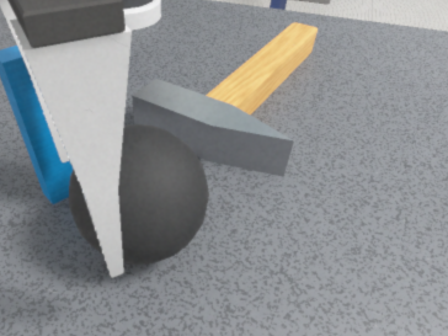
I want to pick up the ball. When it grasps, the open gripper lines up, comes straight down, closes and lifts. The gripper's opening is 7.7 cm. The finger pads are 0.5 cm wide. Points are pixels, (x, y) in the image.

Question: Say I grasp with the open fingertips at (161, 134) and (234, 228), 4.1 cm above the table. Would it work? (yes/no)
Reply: no
